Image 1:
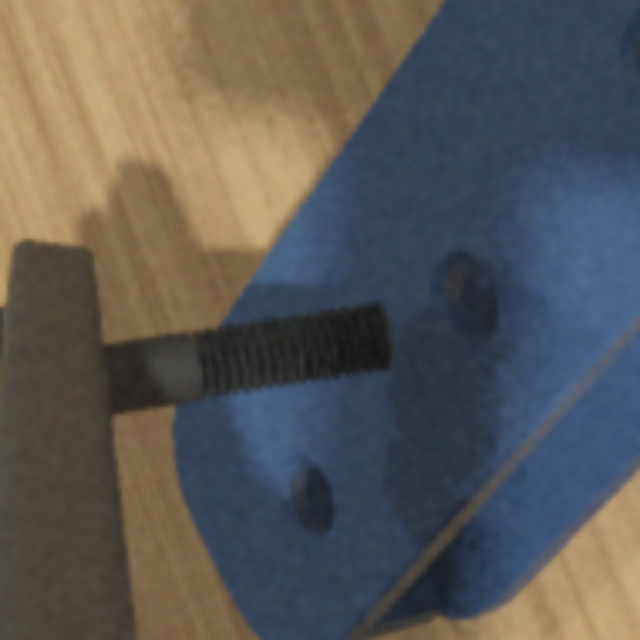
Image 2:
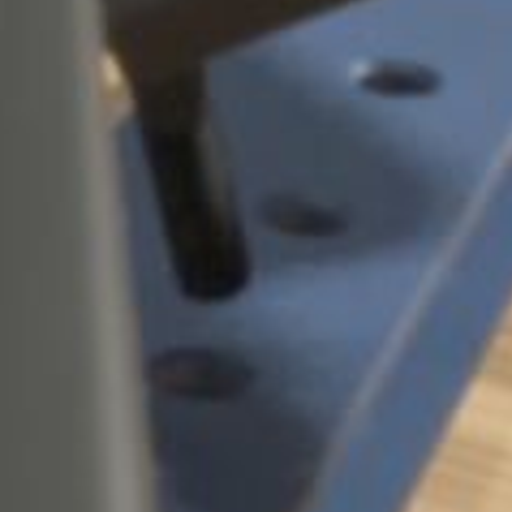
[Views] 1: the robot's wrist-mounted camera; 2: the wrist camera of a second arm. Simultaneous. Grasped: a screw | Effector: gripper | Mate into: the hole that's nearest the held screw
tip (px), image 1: [382, 335]
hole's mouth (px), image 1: [464, 303]
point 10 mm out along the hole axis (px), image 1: [370, 322]
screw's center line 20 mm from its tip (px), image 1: [148, 373]
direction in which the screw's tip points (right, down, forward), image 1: [0.96, -0.16, 0.22]
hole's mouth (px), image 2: [199, 373]
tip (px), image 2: [215, 281]
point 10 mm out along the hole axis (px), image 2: [211, 255]
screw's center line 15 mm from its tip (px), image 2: [178, 124]
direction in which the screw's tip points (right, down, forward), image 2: [0.18, 0.81, 0.56]
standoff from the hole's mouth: 9 mm
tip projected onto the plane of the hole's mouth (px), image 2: [205, 382]
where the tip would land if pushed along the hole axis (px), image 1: [462, 319]
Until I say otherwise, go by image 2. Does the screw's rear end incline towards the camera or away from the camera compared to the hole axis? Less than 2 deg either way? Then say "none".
towards
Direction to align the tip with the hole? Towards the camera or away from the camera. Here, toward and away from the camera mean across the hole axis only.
away
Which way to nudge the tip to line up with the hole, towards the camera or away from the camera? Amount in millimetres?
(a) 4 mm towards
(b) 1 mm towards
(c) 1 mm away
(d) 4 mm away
c
